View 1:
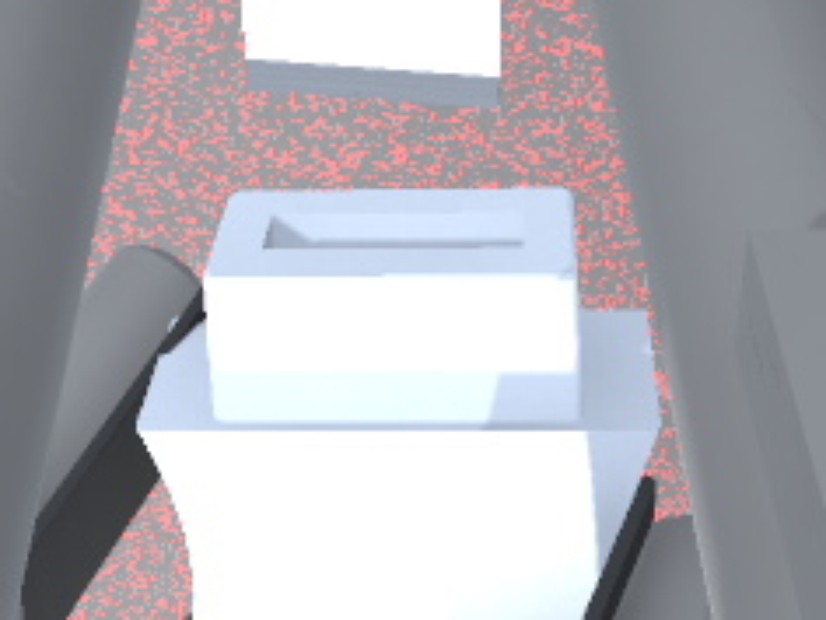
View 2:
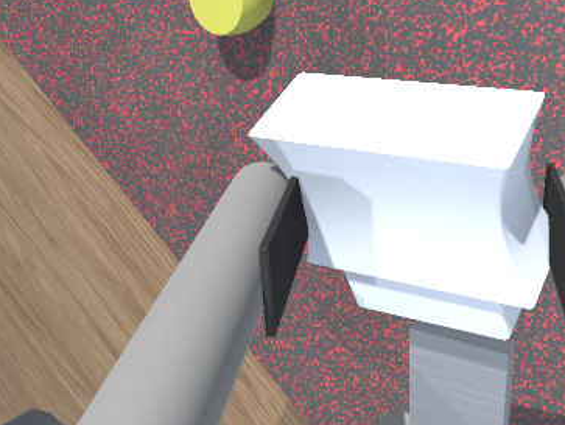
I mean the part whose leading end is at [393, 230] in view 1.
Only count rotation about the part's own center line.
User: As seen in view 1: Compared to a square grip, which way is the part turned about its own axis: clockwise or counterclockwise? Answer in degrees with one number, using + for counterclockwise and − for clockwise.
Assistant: 23
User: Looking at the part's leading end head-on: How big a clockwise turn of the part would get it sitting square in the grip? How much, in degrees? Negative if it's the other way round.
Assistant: 23
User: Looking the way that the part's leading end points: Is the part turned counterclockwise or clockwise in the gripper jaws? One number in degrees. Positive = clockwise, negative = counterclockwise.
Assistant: 23
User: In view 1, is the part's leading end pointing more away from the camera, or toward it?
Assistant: Toward
